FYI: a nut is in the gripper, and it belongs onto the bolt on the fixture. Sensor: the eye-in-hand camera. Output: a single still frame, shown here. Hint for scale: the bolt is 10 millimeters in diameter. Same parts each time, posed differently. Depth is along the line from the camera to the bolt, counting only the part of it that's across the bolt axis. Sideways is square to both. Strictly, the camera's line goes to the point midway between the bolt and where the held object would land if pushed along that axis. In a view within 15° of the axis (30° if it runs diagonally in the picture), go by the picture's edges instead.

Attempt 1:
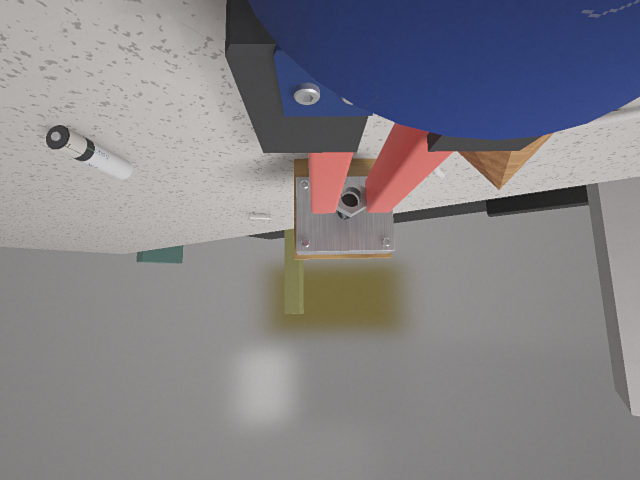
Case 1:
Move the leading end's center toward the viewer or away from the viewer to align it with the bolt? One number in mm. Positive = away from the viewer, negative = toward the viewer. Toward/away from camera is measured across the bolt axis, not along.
0.0
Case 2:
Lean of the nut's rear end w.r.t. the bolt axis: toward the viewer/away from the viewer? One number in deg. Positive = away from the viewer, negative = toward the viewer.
0.0
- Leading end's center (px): (349, 201)
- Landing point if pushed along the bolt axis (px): (349, 201)
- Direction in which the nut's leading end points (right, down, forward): [-0.02, 0.14, 0.99]
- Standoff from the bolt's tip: 1.1 mm

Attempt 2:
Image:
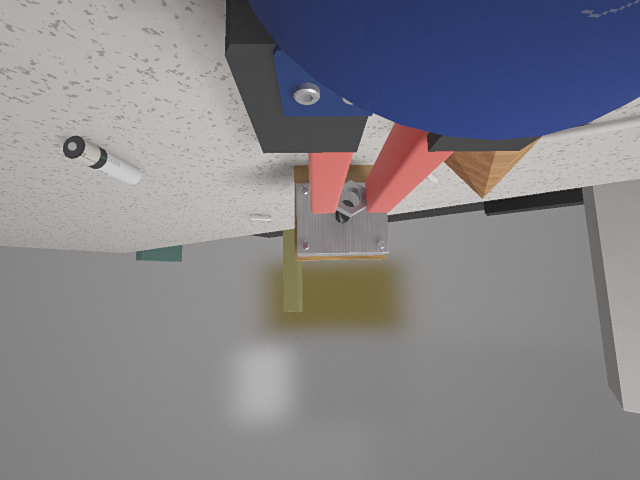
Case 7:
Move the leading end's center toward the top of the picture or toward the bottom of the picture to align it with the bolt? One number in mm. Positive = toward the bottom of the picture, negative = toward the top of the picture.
0.3
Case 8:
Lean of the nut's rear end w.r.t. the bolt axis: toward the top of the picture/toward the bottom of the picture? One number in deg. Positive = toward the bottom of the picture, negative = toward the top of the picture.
0.4
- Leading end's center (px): (349, 201)
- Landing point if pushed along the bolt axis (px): (346, 207)
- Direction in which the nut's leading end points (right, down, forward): [-0.03, 0.13, 0.99]
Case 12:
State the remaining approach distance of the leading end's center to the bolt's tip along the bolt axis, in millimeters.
Hard to tell when looking along the axis: roughly 5 to 24 mm. A side view would help.

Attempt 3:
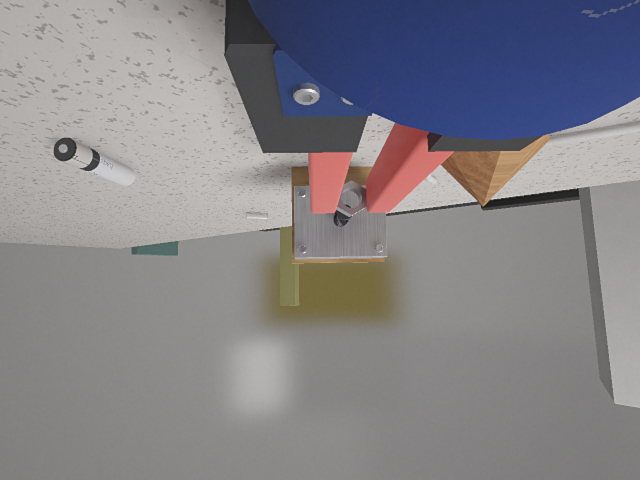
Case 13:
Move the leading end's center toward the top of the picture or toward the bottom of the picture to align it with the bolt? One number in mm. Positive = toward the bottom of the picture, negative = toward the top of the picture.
4.2
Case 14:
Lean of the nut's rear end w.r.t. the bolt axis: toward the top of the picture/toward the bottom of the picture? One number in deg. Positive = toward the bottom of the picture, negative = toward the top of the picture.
3.3
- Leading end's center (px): (349, 200)
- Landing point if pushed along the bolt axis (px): (346, 205)
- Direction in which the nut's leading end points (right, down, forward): [-0.07, 0.05, 1.00]
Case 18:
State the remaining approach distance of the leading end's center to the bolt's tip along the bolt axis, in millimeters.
Hard to tell when looking along the axis: roughly 3 to 22 mm. A side view would help.

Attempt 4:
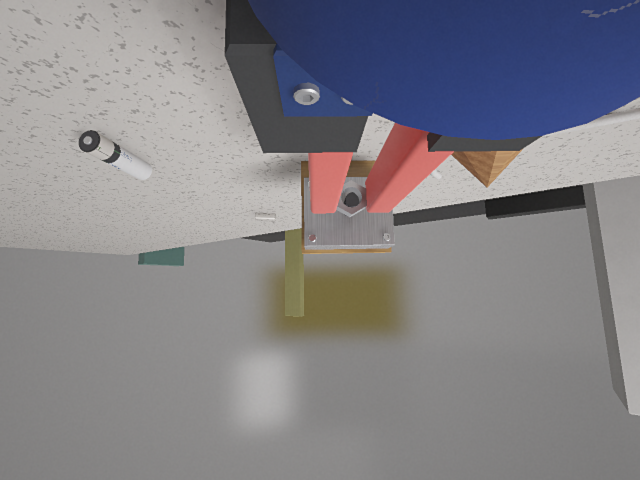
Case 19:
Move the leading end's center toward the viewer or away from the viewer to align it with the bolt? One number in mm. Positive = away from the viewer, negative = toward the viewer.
7.2
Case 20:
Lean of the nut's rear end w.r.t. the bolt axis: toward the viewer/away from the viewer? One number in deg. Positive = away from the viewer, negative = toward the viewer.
-1.7
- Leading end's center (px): (349, 200)
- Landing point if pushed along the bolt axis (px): (346, 208)
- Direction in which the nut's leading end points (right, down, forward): [-0.04, 0.10, 0.99]
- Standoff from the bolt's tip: 17.5 mm
